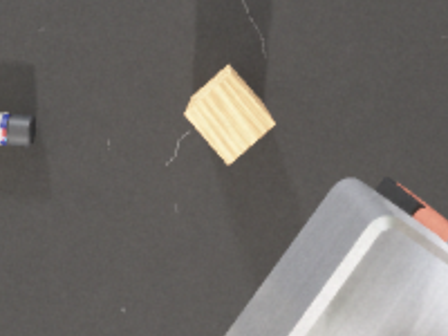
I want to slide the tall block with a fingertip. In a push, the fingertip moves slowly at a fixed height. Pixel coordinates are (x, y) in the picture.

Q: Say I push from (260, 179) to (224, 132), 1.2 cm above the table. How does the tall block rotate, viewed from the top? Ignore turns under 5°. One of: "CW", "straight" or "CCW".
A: CW
